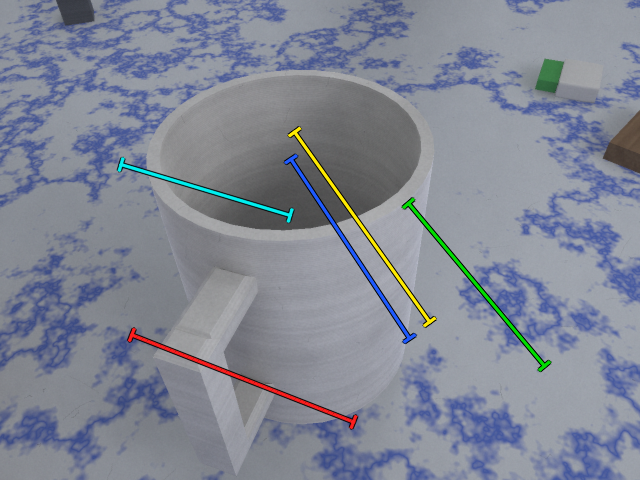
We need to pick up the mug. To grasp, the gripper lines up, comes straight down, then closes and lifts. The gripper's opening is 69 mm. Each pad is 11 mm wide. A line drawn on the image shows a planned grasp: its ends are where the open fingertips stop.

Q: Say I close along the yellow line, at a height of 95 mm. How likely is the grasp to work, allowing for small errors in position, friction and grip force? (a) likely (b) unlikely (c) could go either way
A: b
